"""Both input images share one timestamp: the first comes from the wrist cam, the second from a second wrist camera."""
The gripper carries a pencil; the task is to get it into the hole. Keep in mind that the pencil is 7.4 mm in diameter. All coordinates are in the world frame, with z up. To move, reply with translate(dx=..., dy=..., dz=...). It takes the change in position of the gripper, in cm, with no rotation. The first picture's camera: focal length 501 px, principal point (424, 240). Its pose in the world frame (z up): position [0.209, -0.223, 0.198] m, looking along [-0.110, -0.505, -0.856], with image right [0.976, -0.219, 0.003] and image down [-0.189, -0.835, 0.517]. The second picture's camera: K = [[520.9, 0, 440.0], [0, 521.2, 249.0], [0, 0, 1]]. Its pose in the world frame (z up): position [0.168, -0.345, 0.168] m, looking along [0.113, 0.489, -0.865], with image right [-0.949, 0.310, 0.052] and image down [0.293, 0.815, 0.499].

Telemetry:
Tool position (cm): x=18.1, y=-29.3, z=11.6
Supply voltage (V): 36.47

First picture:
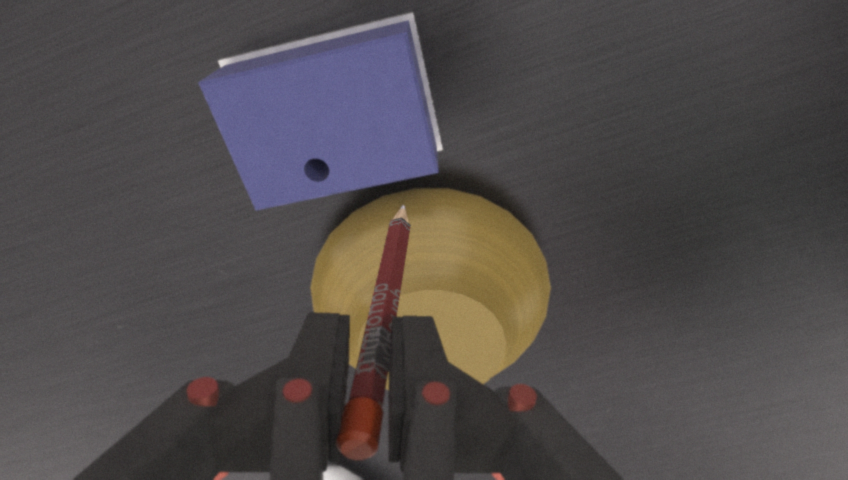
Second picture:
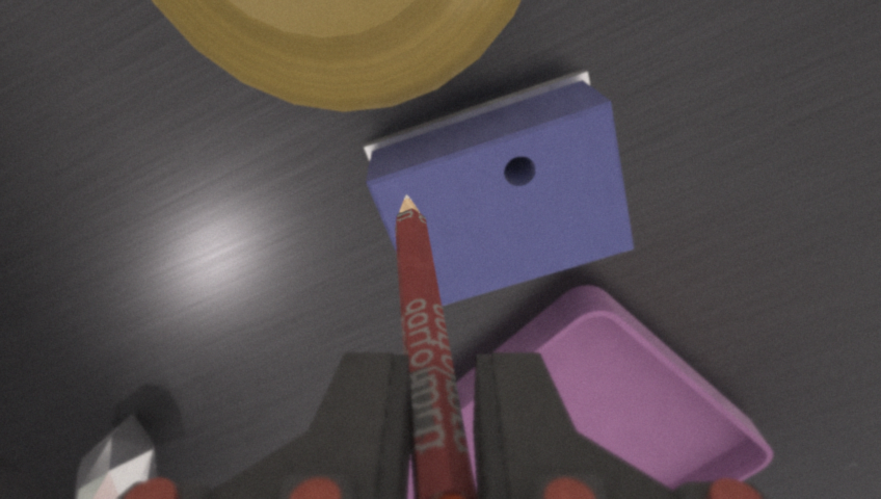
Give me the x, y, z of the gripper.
x=18.1, y=-29.3, z=11.6
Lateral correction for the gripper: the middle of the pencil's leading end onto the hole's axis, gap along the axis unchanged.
translate(dx=-3.0, dy=1.1, dz=0.0)
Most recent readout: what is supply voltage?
36.47 V
